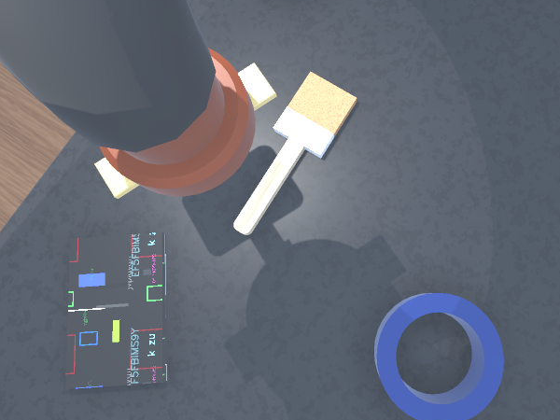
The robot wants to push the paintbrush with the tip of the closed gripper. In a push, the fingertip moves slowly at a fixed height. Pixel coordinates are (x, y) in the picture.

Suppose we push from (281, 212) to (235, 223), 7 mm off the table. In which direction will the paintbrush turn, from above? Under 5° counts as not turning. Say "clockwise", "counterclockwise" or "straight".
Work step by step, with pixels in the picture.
In the picture, it goes mostly left.
The center of mass is at (299, 140).
The push's line passes below the center of mass.
Pushing left, below the center of mass, turns it clockwise.
Answer: clockwise
